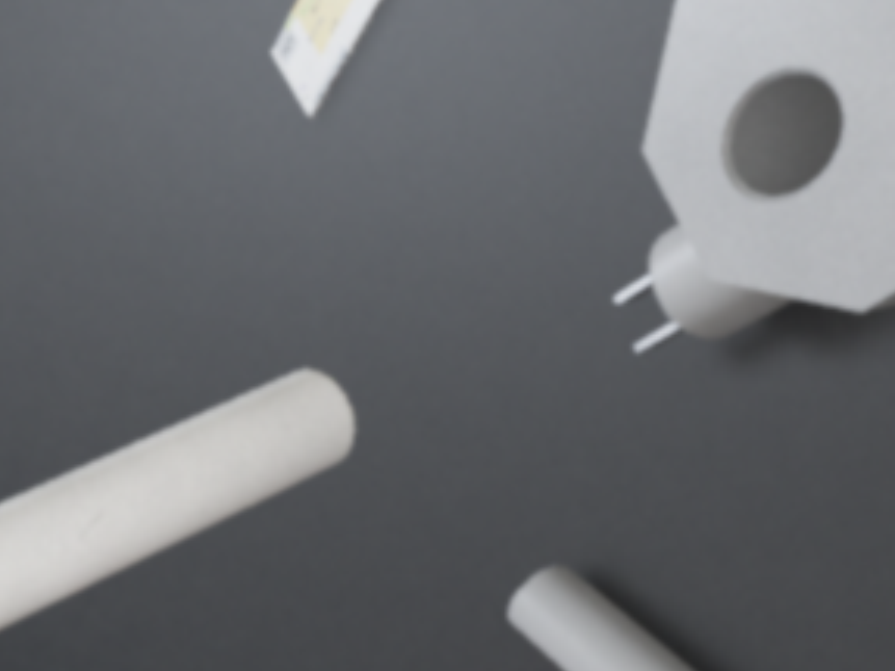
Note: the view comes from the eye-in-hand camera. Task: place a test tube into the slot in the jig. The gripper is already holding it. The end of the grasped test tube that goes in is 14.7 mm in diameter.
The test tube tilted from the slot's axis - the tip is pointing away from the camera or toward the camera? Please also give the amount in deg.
away, 6.0°
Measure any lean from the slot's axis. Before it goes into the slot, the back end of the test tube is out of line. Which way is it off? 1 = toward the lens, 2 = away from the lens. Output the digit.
1
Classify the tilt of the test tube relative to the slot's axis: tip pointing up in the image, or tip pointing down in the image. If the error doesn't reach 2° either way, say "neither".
up
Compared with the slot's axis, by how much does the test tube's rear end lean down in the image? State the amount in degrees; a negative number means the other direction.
10.0
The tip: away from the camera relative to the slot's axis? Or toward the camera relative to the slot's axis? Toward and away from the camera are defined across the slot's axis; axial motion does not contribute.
away
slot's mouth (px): (780, 136)
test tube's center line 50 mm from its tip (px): (49, 543)
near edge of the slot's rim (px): (839, 121)
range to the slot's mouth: 24.0 cm
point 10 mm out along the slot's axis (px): (733, 142)
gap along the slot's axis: 79.3 mm
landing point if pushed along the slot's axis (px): (704, 335)
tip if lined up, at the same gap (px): (362, 195)
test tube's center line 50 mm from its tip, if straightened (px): (17, 479)
